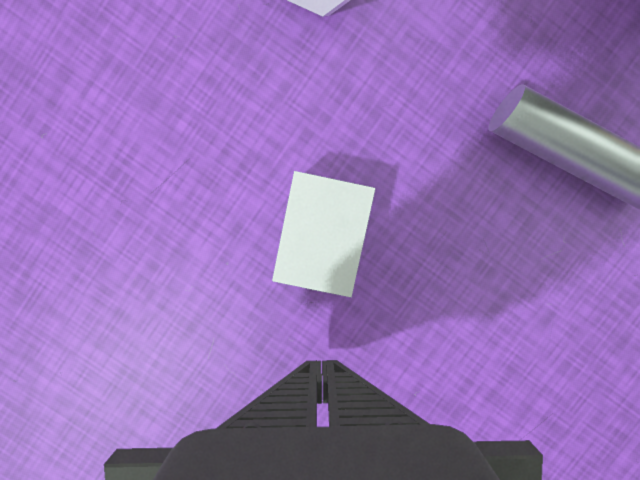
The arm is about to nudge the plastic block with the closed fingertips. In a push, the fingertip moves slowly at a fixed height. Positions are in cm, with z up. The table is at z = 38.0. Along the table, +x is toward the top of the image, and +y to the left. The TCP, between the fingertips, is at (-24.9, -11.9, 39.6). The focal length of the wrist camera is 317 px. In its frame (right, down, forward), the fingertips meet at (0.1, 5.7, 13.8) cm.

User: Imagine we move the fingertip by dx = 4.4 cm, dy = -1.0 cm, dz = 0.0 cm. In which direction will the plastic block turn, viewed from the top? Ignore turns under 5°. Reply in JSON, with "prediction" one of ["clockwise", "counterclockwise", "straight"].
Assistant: {"prediction": "counterclockwise"}

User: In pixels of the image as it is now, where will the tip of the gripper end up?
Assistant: (345, 269)

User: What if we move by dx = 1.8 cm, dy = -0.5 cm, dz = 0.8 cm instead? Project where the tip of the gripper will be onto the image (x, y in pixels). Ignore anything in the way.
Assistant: (334, 335)
